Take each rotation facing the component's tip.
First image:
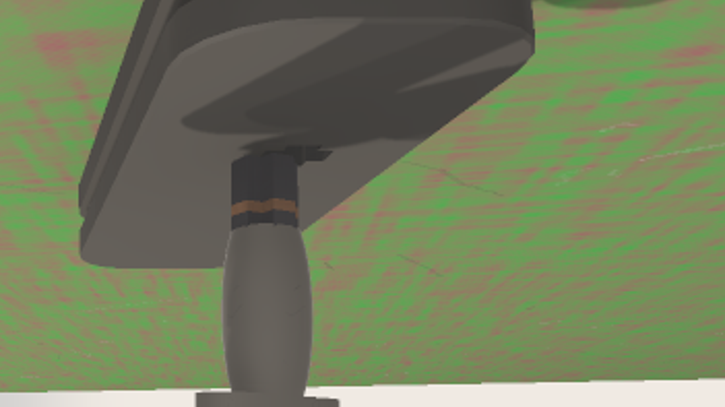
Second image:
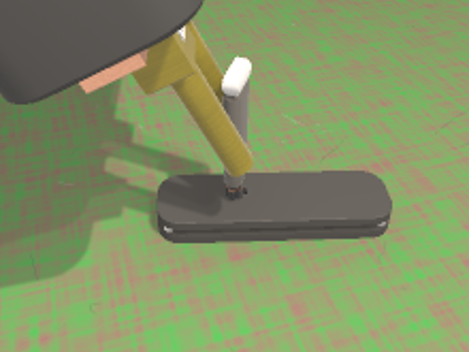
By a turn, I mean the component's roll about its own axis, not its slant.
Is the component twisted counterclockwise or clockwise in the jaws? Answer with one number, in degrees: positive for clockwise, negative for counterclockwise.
-22

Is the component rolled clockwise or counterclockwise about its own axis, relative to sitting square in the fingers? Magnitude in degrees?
22 degrees counterclockwise
